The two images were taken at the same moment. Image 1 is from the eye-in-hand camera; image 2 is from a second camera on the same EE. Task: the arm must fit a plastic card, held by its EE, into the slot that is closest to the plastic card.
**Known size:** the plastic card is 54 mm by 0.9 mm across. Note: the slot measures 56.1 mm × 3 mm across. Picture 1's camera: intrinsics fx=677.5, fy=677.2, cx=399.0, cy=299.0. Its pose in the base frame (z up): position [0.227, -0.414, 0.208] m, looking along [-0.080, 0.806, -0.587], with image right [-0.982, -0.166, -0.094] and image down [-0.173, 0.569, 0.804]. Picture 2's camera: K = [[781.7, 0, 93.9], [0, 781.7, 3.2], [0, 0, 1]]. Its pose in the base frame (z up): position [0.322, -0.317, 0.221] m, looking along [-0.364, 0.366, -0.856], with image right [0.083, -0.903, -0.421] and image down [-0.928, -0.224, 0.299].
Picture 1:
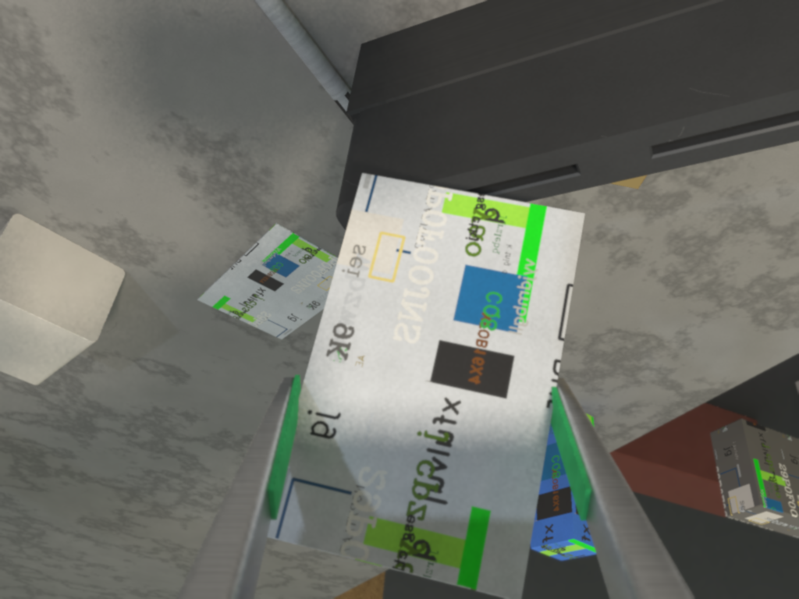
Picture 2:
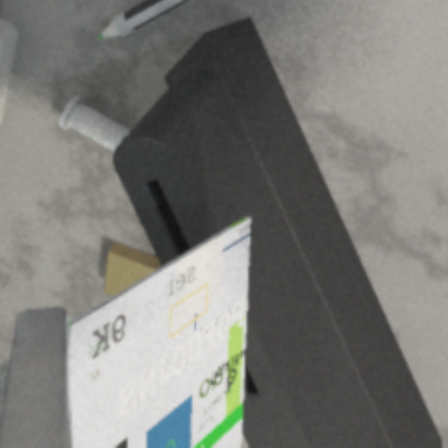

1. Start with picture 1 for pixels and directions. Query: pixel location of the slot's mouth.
(470, 195)
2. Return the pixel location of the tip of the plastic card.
(471, 193)
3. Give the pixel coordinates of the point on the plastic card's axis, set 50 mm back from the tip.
(426, 395)
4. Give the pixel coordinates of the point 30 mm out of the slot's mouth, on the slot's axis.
(466, 284)
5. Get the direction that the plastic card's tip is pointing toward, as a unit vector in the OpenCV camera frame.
[0.23, -0.93, 0.30]
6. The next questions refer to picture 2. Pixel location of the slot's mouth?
(202, 290)
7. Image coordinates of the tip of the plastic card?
(244, 339)
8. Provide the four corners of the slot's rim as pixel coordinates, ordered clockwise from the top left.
(144, 184), (156, 181), (258, 394), (246, 395)
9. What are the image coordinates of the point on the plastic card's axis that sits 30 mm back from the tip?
(152, 412)
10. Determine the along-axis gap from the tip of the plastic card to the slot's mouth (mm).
12.3 mm
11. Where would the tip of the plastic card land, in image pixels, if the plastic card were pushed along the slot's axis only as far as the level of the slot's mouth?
(258, 301)
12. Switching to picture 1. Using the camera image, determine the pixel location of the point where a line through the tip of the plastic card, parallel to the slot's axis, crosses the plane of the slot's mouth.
(472, 158)
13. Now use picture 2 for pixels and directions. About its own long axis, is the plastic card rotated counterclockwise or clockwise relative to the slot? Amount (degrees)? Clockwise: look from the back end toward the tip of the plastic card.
clockwise, 23 deg
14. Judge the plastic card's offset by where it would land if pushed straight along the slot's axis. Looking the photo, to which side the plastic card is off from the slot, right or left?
Right
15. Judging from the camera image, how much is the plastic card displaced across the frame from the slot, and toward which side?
11.9 mm toward the right
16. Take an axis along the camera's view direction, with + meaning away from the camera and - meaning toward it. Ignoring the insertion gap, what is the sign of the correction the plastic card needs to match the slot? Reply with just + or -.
+
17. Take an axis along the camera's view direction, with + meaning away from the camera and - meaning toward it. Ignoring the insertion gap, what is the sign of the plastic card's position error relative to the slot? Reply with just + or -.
-
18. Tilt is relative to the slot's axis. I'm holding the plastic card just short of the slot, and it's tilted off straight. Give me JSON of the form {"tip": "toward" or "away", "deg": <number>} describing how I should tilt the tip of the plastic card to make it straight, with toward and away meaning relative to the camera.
{"tip": "toward", "deg": 2}
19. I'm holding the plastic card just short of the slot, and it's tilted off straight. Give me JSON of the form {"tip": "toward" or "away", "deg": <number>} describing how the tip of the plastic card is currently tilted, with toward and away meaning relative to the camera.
{"tip": "away", "deg": 2}
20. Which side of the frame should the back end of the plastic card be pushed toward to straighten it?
Right
